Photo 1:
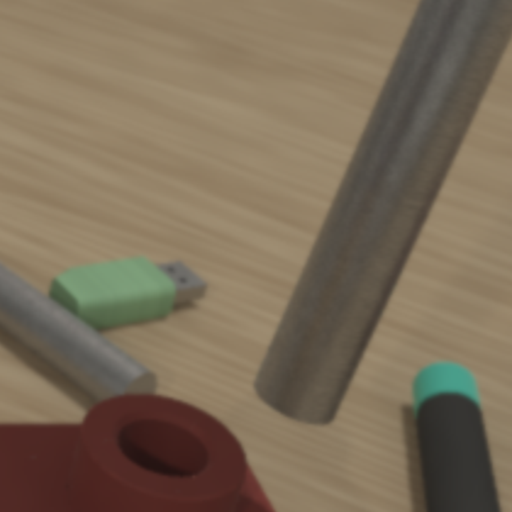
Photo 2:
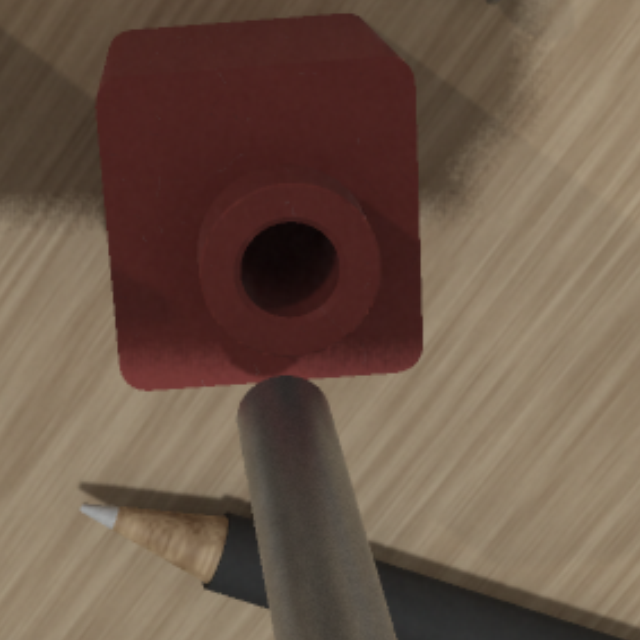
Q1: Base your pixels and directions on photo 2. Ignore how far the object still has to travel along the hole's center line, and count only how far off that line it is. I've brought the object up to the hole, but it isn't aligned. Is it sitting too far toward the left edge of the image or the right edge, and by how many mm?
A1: The left edge, 5.4 mm

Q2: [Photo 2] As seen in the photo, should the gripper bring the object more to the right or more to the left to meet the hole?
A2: It should bring it more to the right.

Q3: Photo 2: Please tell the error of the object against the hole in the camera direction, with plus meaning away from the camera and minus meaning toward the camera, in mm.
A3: +16.8 mm

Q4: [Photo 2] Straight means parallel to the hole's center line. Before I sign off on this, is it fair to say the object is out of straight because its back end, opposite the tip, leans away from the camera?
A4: Yes
